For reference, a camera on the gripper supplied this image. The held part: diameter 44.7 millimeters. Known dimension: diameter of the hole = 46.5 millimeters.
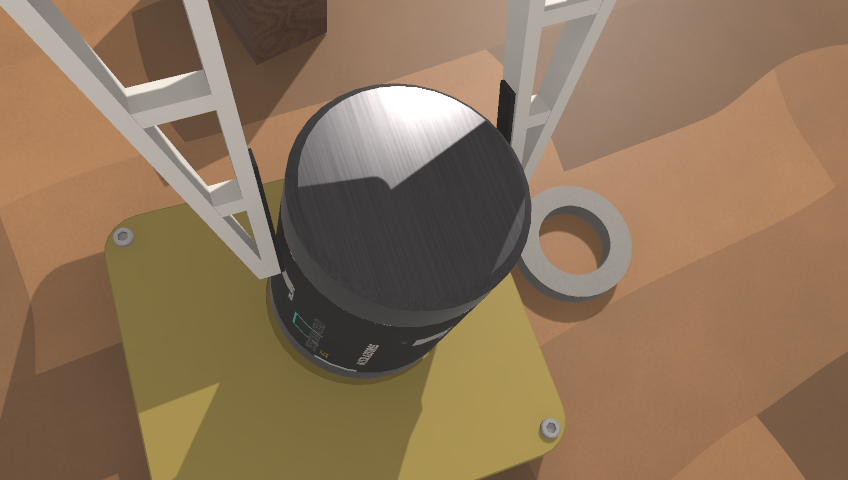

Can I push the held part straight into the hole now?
Not yet. Swing the held part's top 6 degrees to the left and 3 degrees toward the viewer, pivoting on its leading end. Then guide it straight in.
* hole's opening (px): x=359, y=292
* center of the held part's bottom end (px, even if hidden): x=361, y=290
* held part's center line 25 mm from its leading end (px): x=380, y=253
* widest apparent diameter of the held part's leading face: 164 px
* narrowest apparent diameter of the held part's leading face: 154 px
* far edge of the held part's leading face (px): x=372, y=217
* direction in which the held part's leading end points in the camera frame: [-0.24, 0.38, 0.89]
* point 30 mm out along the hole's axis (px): x=365, y=252
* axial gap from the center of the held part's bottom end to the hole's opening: 4 mm
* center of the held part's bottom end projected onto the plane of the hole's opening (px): x=360, y=294
